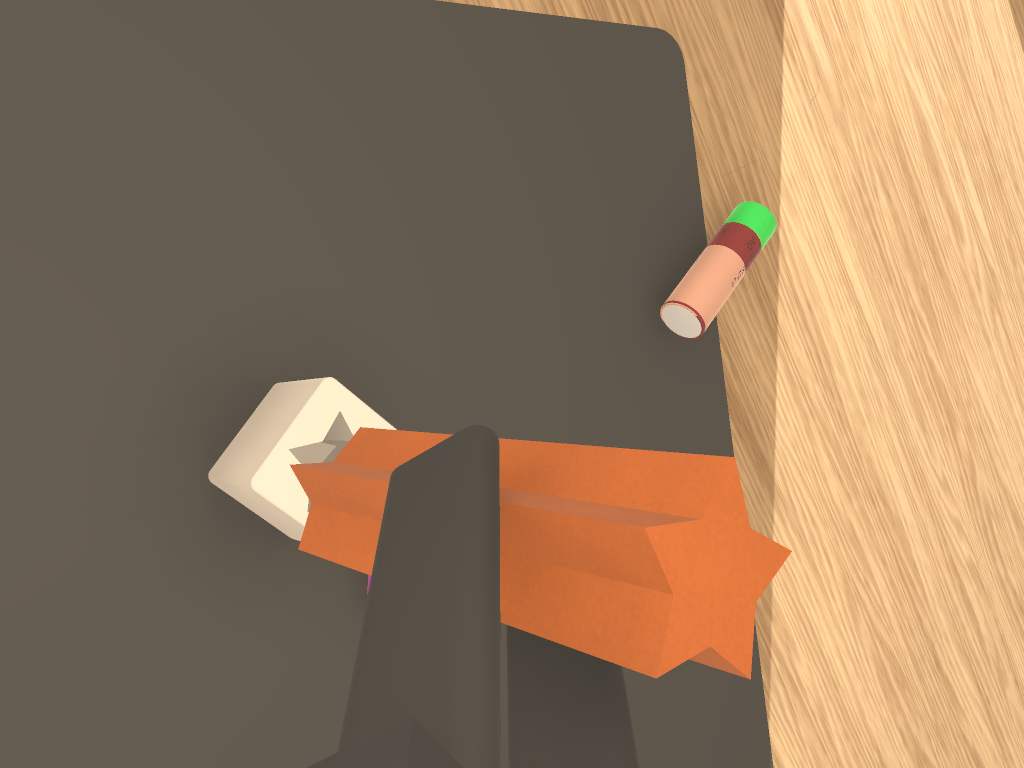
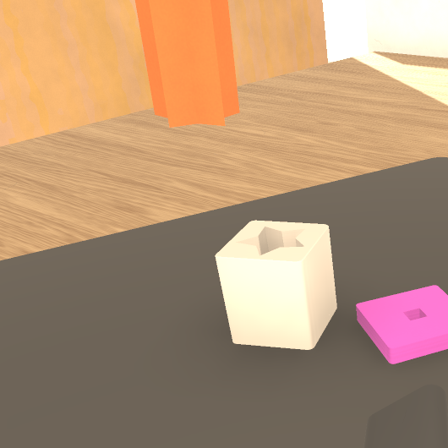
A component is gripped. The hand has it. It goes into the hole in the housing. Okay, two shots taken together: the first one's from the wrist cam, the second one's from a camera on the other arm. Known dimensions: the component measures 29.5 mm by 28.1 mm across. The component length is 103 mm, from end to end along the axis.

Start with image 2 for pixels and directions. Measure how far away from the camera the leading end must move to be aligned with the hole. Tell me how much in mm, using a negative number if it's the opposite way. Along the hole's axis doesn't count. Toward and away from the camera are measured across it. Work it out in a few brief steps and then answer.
Image 2: leading end at [197, 117], hole at [274, 239]
Image 1: leading end at [347, 496], hole at [339, 465]
Let g be the gap along the axis, d the offset away from image 2's camera, and s the offset to the right in image 2
s ≈ -20.5 mm
In image 2 it looks 46.5 mm out along the axis: 0.92 g + 0.39 d + 0.02 s = 46.5
In image 1 it looks 6.5 mm across the axis (down is positive): -1.0 d + 0.05 s = 6.5
Solving: g = 54.2 mm, d = -7.5 mm
Answer: 7.5
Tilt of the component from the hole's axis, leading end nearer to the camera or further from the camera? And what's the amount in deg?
further, 2°
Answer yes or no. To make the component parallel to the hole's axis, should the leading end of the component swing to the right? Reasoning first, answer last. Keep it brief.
Leading end at [197, 117]
30 mm back along its center line: [185, 26]
If it were straight, that would be at [180, 26]
The difference has a component of 5.3 px to the right
At about 3.12 px/mm, that's 5.3 / 3.12 = 1.7 mm
Its back end leans asin(1.7 / 30) = 3° that way, so its leading end points to the left
Answer: yes
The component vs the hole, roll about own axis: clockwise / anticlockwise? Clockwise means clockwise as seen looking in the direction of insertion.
clockwise
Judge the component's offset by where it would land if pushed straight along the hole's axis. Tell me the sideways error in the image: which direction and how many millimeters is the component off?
Left, 20.5 mm
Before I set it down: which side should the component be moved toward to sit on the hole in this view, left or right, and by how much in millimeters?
Right, 20.5 millimeters
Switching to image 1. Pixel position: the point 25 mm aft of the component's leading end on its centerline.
[404, 509]
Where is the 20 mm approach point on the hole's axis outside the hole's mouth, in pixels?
[369, 468]
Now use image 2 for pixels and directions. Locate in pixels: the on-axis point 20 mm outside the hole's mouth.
[267, 194]
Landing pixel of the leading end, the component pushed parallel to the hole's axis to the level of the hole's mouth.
[224, 253]
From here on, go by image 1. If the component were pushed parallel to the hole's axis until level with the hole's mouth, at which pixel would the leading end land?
[265, 482]
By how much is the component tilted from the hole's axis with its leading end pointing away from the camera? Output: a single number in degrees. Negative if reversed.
-3
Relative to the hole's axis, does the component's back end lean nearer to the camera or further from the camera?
further
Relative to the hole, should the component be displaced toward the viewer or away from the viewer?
Away from the viewer
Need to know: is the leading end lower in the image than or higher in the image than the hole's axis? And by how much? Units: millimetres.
lower, 7.2 mm
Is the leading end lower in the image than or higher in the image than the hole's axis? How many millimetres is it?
lower, 7.2 mm
